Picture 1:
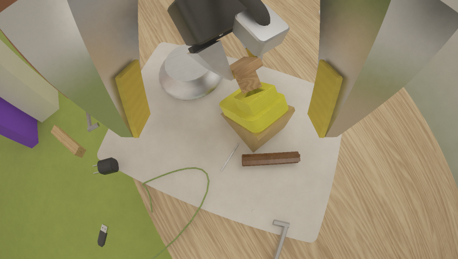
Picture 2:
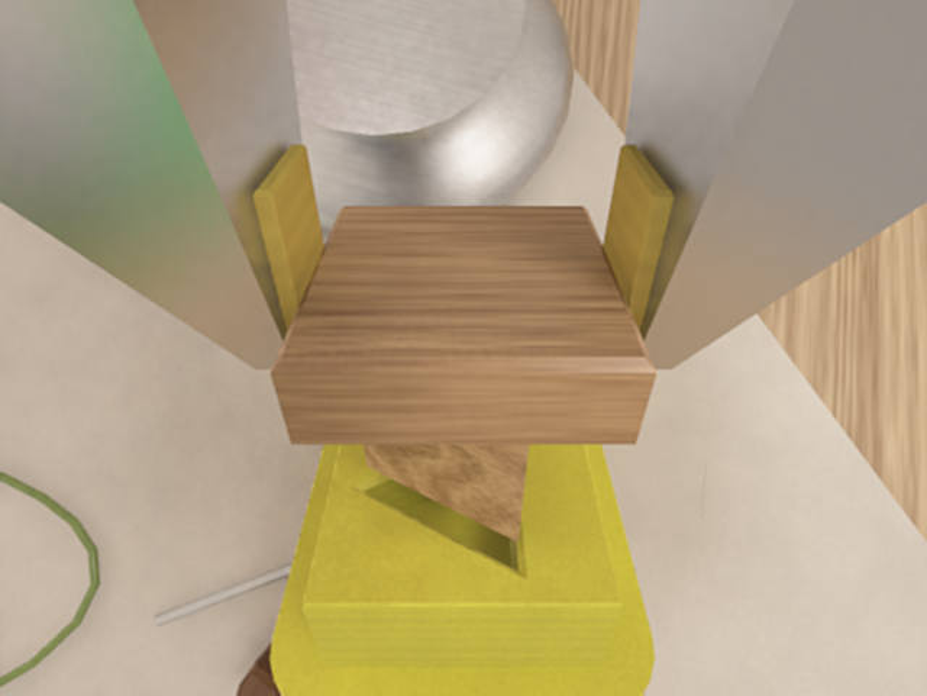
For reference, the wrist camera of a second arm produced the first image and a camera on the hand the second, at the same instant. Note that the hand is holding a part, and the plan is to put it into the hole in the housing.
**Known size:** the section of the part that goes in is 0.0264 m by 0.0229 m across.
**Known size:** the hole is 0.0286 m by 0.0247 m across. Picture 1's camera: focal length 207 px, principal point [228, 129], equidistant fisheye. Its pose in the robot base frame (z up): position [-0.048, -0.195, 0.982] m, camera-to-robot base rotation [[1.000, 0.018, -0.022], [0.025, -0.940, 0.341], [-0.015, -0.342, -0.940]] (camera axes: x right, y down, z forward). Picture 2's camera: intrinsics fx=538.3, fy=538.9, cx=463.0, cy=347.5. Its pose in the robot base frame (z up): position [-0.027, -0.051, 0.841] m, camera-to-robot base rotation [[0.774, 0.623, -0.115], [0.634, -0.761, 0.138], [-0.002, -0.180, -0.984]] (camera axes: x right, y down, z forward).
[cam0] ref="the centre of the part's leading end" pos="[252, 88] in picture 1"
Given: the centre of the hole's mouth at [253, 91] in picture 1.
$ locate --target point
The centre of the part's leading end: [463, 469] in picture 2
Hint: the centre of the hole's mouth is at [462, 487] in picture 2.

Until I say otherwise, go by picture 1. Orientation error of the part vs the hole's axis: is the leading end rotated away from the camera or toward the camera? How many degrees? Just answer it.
0°
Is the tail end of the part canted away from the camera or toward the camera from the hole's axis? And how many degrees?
0°
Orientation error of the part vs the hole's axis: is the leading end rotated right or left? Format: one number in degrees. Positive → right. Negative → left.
0
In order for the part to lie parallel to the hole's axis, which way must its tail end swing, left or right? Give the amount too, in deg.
0°
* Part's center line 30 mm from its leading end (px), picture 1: [243, 68]
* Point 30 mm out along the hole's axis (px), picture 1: [244, 71]
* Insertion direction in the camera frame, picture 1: [0.42, 0.74, 0.52]
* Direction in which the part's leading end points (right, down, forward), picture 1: [0.41, 0.74, 0.52]
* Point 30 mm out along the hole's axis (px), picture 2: [461, 343]
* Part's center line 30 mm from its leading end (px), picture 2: [463, 314]
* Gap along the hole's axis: 4.7 mm
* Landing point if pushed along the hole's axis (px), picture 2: [463, 487]
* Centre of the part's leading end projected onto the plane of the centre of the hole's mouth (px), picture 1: [253, 91]
